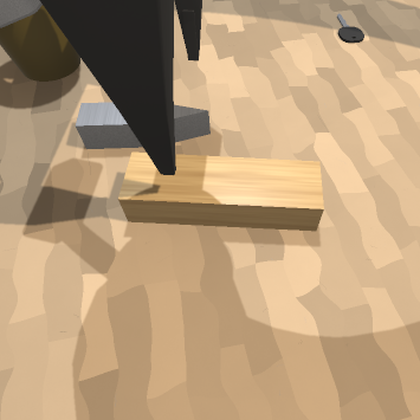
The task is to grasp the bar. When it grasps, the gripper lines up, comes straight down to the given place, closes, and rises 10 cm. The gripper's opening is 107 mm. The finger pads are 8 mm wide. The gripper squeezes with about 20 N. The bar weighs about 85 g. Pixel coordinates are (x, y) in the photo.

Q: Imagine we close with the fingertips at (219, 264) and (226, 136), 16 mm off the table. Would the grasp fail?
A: No
